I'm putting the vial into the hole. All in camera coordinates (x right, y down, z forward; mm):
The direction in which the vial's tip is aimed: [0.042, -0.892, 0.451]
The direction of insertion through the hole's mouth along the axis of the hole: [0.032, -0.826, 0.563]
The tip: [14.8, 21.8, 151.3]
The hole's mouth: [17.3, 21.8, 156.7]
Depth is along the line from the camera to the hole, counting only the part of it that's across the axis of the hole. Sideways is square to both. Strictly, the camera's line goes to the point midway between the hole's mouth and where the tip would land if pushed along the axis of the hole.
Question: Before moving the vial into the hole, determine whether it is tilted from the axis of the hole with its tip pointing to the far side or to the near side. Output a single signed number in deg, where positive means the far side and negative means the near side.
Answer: -7

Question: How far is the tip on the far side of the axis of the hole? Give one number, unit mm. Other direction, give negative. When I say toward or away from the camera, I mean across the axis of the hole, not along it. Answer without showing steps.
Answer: -4.6

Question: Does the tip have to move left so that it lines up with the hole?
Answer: No

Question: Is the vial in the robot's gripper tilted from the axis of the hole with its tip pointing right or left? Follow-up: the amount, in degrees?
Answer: 1° right
